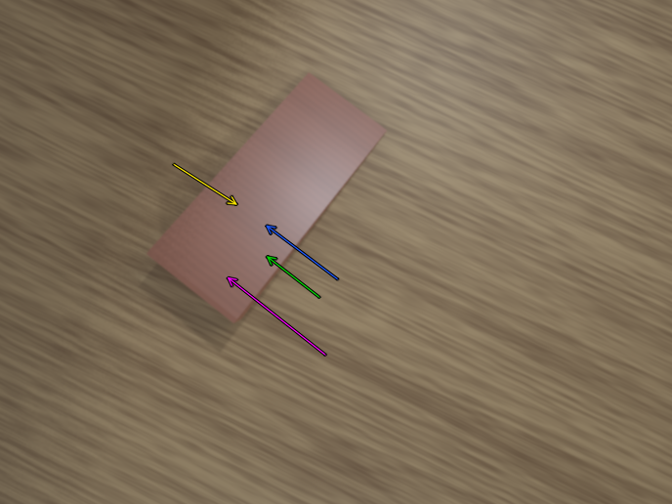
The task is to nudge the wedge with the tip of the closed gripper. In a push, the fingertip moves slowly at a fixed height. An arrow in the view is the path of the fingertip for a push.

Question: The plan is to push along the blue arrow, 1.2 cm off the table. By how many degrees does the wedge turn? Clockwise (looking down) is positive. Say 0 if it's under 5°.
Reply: 0
